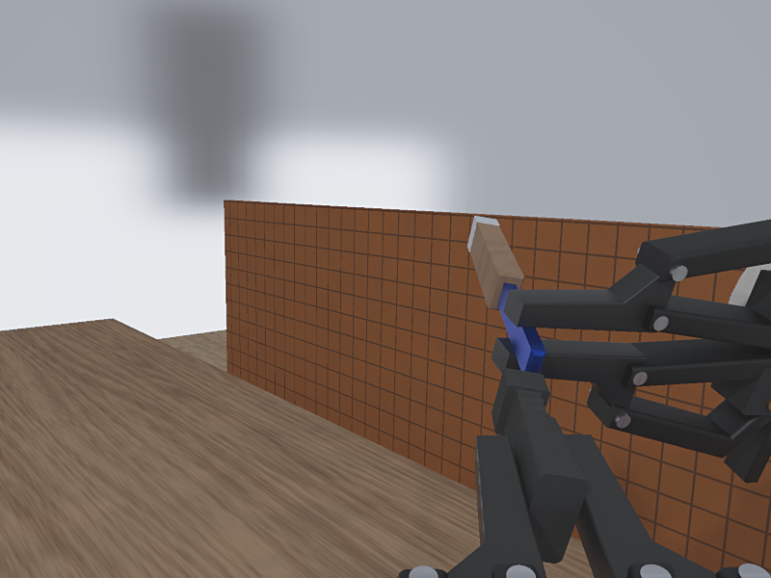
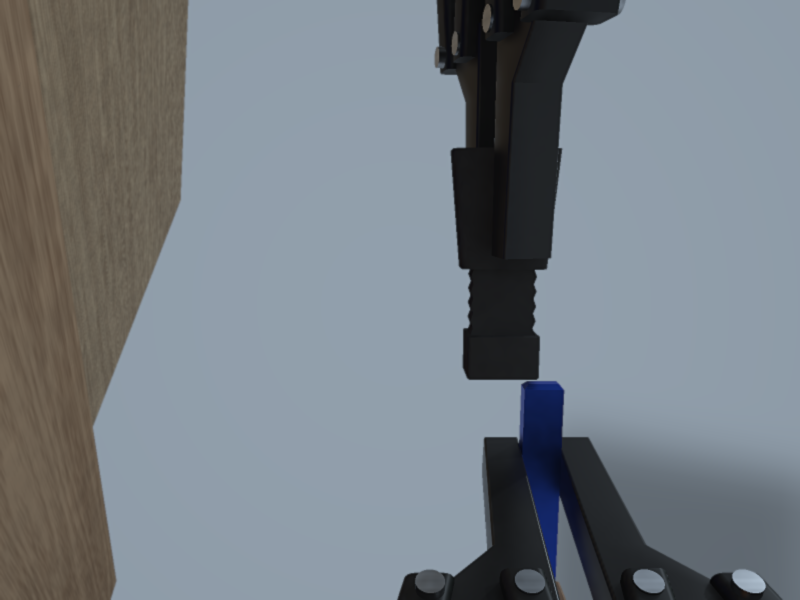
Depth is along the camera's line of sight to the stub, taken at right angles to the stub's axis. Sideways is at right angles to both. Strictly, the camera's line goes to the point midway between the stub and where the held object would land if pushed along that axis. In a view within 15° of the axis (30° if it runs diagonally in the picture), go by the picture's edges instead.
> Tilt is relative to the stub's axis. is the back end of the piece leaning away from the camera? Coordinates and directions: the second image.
yes
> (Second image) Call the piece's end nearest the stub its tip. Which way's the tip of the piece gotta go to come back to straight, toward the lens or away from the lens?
Away
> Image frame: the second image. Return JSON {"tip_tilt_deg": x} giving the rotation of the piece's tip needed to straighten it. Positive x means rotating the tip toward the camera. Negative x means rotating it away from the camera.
{"tip_tilt_deg": -1.7}
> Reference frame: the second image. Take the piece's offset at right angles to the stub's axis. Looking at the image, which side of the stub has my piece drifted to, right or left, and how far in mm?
Left, 8.7 mm
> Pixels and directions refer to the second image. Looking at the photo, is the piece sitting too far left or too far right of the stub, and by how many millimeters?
Too far left, 8.7 mm
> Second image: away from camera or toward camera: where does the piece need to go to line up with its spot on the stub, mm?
toward camera, 1.3 mm
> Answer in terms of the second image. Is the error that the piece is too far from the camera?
Yes
